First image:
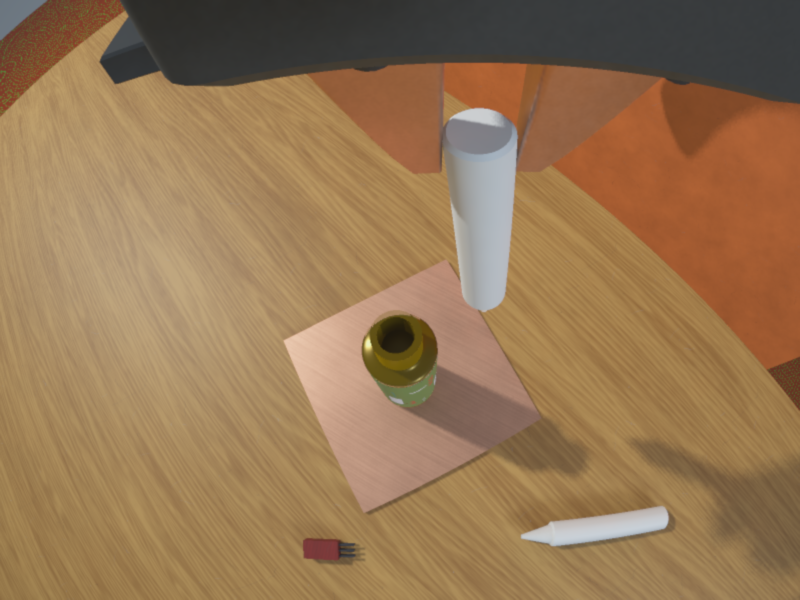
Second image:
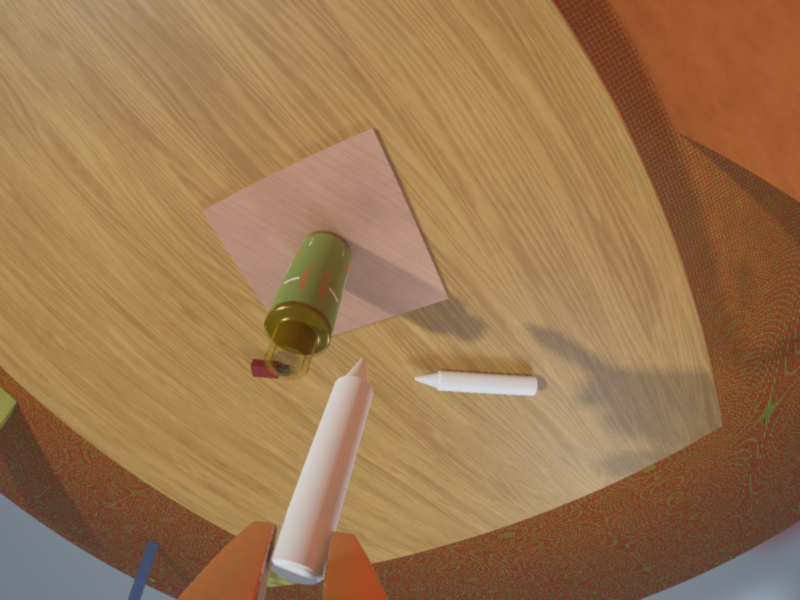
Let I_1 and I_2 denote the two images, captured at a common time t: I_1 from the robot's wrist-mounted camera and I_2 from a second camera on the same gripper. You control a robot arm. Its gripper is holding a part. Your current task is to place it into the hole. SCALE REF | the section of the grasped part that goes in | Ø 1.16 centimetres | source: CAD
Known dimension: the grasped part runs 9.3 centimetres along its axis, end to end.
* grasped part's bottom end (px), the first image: (483, 309)
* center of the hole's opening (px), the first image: (395, 335)
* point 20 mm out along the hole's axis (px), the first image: (391, 318)
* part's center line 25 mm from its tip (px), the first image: (483, 280)
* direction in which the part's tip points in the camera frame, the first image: [0.18, 0.39, 0.90]
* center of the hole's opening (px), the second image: (286, 363)
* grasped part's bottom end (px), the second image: (363, 360)
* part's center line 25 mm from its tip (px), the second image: (349, 403)
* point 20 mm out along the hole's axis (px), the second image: (275, 397)
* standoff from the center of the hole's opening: 2.6 mm
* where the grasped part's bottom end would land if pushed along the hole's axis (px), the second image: (363, 356)
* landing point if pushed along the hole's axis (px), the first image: (482, 311)
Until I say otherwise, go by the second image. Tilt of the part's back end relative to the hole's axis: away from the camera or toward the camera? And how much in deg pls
1 deg toward
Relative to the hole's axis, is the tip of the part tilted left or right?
right
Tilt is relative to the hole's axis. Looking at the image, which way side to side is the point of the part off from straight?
Right
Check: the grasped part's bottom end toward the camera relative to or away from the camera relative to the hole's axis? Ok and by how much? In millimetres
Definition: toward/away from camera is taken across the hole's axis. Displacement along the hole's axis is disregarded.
15.4 mm toward
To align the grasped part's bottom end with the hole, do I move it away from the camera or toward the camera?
away
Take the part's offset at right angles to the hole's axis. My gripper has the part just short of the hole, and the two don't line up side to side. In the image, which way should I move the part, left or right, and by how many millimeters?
Left, 31.0 mm
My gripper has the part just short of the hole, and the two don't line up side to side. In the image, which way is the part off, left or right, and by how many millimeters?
Right, 31.0 mm
